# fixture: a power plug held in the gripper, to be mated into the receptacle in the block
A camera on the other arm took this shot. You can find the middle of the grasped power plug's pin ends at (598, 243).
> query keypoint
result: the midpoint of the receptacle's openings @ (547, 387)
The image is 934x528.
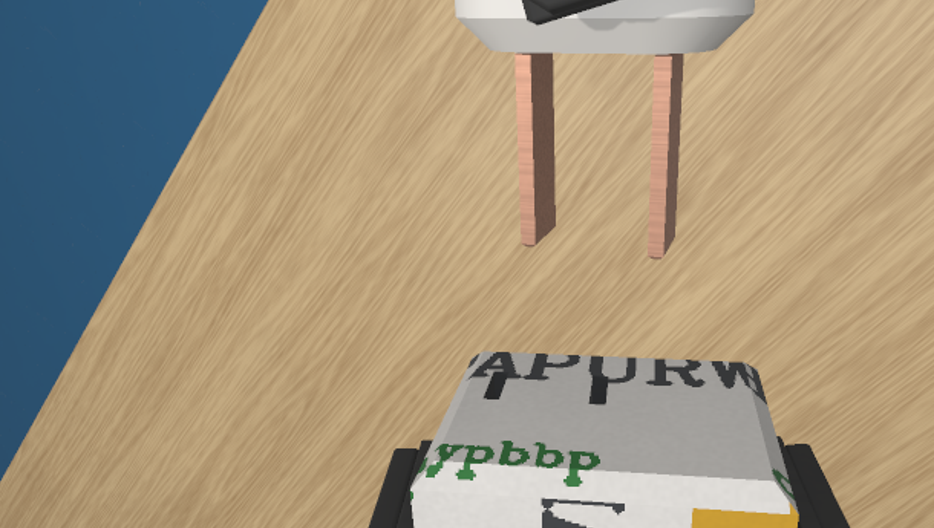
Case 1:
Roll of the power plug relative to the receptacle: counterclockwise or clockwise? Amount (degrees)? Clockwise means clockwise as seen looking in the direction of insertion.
clockwise, 12°

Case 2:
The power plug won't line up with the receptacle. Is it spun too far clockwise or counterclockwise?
It's spun 12° too far clockwise.

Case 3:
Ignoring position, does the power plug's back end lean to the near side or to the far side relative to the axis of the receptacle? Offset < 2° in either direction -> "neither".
neither

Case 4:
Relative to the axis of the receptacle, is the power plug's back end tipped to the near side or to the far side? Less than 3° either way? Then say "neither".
neither

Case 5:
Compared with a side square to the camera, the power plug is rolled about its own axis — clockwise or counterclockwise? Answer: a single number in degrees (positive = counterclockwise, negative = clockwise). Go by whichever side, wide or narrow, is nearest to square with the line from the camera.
-15

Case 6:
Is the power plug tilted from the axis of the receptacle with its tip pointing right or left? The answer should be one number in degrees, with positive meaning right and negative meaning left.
0

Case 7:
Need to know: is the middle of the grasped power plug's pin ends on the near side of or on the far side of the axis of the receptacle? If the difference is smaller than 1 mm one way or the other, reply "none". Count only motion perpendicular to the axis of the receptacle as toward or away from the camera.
near side

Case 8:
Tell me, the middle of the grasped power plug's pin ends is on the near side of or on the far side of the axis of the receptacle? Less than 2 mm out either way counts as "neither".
near side

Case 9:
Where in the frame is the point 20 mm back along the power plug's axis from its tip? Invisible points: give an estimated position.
(600, 34)

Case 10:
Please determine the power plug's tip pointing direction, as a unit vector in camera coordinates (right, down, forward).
[0.02, 0.93, 0.37]

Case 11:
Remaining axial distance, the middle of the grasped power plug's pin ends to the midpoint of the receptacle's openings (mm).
21.6 mm

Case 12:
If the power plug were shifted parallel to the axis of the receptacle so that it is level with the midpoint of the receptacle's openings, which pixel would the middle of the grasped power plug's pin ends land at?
(597, 427)
